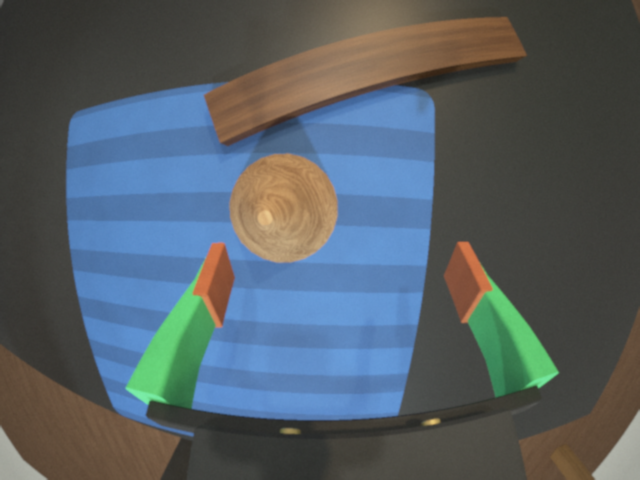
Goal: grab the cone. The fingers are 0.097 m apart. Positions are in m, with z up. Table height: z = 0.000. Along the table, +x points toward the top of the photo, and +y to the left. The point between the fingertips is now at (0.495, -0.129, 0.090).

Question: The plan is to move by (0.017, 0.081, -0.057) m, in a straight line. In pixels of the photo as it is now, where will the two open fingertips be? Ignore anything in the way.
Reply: (147, 215) and (282, 211)

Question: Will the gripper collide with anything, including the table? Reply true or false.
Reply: true

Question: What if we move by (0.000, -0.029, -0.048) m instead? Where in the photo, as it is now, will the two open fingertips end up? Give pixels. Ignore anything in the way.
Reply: (303, 241) and (457, 240)

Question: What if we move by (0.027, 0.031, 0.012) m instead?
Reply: (151, 203) and (395, 198)
